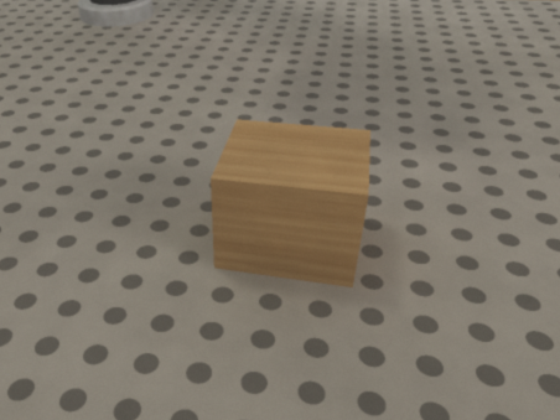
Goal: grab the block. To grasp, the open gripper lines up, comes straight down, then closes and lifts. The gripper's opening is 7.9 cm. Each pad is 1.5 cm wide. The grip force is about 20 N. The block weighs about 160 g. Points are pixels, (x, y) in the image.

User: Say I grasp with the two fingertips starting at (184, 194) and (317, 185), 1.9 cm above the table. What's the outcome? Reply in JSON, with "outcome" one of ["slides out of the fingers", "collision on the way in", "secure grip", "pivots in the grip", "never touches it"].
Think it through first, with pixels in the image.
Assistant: Way in: a finger hits the block at (333, 132).
Answer: {"outcome": "collision on the way in"}
